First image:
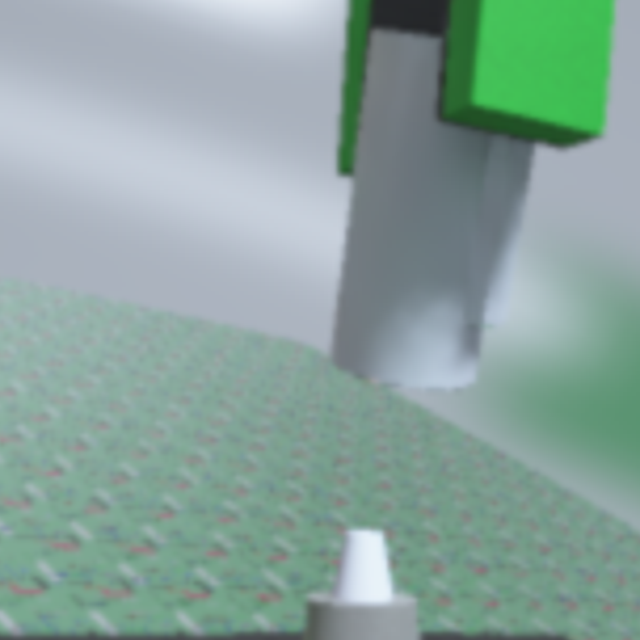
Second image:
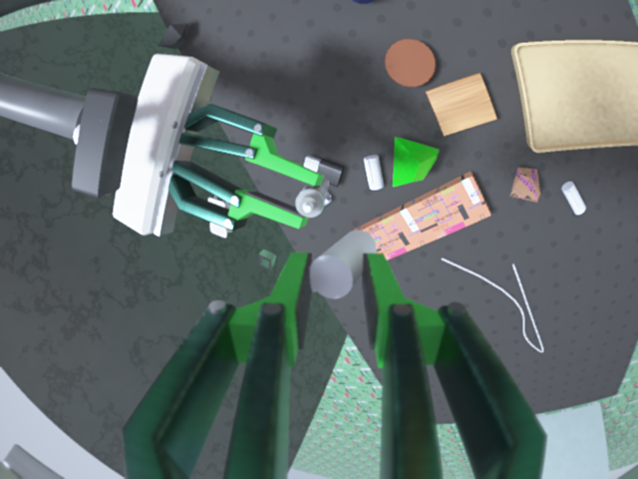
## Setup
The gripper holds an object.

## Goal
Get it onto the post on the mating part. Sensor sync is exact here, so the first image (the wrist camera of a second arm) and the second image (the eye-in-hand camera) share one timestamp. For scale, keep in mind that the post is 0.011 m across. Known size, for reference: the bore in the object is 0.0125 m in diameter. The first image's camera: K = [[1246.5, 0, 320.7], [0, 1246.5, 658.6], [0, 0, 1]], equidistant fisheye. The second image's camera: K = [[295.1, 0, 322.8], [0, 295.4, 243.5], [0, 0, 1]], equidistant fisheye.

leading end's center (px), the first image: (402, 368)
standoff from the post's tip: 16.4 mm
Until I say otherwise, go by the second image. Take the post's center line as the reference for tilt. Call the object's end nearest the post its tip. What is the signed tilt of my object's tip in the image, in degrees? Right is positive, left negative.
20.0°
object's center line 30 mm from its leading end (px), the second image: (336, 270)
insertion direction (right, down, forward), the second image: [0.05, -0.32, 0.95]
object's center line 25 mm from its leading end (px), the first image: (434, 147)
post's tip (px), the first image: (363, 532)
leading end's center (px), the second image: (359, 247)
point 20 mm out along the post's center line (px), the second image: (302, 218)
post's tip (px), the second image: (307, 209)
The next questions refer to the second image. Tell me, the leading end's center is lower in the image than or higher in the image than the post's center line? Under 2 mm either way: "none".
lower
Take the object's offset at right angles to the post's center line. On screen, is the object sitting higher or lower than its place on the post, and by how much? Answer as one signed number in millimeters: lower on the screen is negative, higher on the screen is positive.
-13.9 mm
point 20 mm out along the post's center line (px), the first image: (369, 307)
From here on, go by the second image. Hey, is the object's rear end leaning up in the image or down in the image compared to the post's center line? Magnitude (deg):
up, 0.9 degrees
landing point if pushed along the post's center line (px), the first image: (398, 515)
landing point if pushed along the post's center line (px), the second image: (357, 236)
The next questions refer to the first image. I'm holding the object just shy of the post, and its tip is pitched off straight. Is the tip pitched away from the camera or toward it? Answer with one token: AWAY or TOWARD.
AWAY
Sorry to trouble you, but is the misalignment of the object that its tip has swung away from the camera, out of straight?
Yes
